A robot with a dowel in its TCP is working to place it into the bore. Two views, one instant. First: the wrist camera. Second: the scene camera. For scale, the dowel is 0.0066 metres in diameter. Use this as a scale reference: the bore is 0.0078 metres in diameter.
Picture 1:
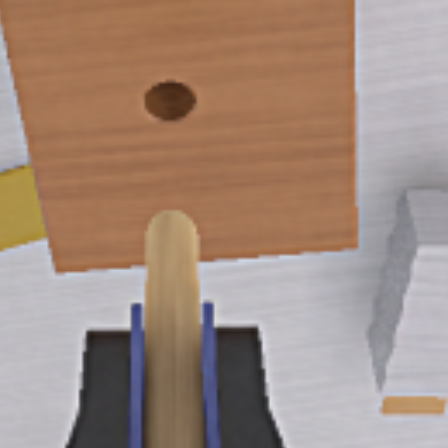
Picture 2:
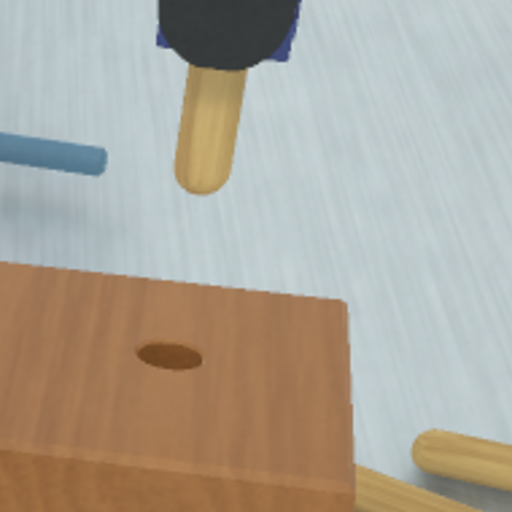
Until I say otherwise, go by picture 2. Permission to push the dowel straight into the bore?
Yes. It's lined up and straight, so slide it straight in.
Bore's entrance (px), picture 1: (169, 103)
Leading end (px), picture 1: (171, 216)
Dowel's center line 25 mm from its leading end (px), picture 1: (173, 405)
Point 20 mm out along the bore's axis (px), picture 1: (171, 213)
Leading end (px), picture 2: (198, 192)
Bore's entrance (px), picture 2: (170, 353)
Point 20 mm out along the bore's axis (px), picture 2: (194, 199)
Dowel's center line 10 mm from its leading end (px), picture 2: (211, 110)
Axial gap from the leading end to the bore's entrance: 21 mm
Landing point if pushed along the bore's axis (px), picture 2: (173, 354)
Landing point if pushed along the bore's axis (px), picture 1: (169, 101)
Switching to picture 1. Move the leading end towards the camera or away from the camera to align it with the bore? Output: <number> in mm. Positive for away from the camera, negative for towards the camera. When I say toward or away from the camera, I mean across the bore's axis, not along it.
0
